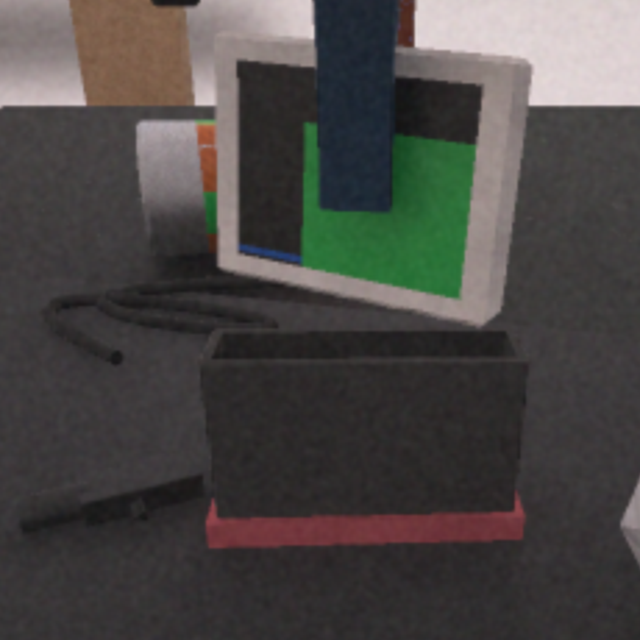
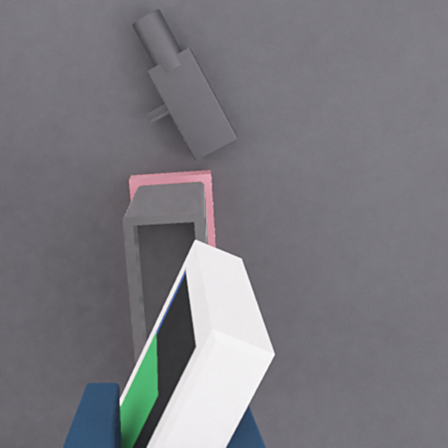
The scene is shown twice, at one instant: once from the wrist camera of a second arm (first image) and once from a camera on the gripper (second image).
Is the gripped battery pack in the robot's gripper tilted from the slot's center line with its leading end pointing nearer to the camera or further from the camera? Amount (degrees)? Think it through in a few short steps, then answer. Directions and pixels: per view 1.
If it were straight, the gripped battery pack would be seen about 70° from end-on
It's seen about 73° from end-on
Its back end leans 73 - 70 = 3° further from the camera, so its leading end points nearer to the camera
=> 3° nearer
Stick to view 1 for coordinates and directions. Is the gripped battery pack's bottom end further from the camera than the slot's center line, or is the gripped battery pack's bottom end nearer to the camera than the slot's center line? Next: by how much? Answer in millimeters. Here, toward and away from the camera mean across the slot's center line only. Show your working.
View 1: leading end at (354, 293), slot at (366, 344)
View 2: leading end at (160, 366), slot at (173, 354)
Let g be the gap along the axis, d the offset away from view 1's camera, and s the offset to the right in view 1
s ≈ -2.6 mm
In view 1 it looks 11.0 mm out along the axis: 0.91 g + 0.41 d = 11.0
In view 2 it looks -2.7 mm across the axis (right is positive): 0.99 d + 0.17 s = -2.7
Solving: g = 13.1 mm, d = -2.3 mm
=> 2.3 mm nearer
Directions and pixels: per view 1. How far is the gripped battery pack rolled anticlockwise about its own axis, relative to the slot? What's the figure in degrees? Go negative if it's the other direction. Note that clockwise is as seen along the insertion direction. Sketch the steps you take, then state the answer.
Across its leading end, its midline runs from (237, 267) to (486, 321)
Matched to the slot, that would run from (210, 284) to (492, 301)
So it's rolled about 28° clockwise
=> -28
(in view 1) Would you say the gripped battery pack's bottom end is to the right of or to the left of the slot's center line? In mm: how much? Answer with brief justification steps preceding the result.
Leading end at (354, 293), slot at (366, 344)
Gap along the axis ≈ 13.1 mm
Pushed straight in, it lands at (355, 348)
Its miss has a component of 11.6 px to the left
Scale that way ≈ 4.5 px/mm
Offset = 11.6 / 4.5 = 2.6 mm
=> 2.6 mm left
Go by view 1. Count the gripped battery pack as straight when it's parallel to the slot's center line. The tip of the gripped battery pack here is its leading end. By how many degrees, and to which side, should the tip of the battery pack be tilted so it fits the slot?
4° to the right
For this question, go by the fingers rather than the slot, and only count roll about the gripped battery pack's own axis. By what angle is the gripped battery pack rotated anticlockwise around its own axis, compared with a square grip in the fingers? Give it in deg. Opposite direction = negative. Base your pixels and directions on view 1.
-25
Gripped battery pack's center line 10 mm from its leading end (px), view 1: (356, 247)
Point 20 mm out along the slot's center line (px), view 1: (366, 258)
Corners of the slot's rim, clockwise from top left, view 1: (222, 332), (506, 331), (517, 357), (210, 359)
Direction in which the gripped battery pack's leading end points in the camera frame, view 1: [-0.09, 0.92, 0.38]
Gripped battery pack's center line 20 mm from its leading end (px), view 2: (161, 411)
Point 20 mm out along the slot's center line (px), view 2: (170, 390)
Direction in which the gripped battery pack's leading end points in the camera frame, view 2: [0.08, -0.27, 0.96]
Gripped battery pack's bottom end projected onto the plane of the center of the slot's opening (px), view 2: (163, 345)
